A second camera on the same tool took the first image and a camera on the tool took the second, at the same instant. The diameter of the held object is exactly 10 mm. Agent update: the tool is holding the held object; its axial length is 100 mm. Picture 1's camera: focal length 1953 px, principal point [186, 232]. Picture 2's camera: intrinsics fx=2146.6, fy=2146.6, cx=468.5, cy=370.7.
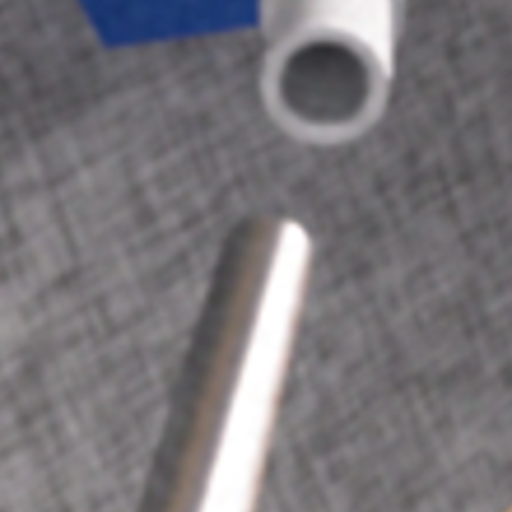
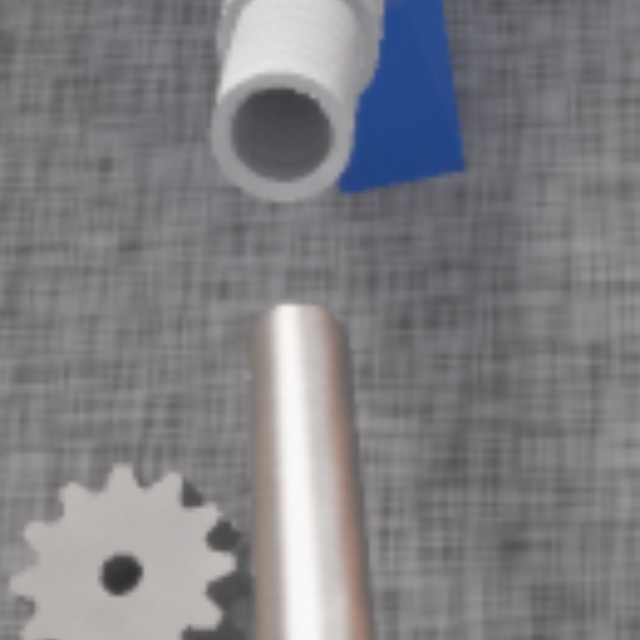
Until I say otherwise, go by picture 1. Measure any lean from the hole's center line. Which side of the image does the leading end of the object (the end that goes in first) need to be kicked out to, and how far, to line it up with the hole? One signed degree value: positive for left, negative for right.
4°
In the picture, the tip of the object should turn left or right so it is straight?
left
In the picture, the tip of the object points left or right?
right
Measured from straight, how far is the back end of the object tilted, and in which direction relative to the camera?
7°, away from the camera
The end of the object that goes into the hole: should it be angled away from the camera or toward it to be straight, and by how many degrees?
Away from the camera, 7°
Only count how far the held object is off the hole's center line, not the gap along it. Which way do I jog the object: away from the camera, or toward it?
toward
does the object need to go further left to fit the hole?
no
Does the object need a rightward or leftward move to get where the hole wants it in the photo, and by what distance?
Rightward, 4.2 mm
